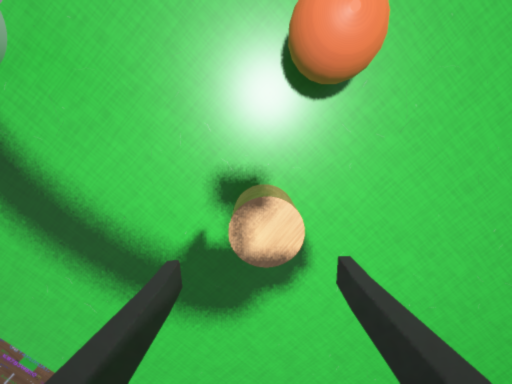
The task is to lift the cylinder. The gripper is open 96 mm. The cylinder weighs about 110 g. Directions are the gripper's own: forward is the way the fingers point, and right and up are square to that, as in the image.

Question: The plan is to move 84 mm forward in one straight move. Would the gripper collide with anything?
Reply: No

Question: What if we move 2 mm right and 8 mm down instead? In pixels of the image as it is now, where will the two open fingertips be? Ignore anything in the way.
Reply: (185, 285) and (338, 281)

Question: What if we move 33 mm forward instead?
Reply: (195, 248) and (321, 245)
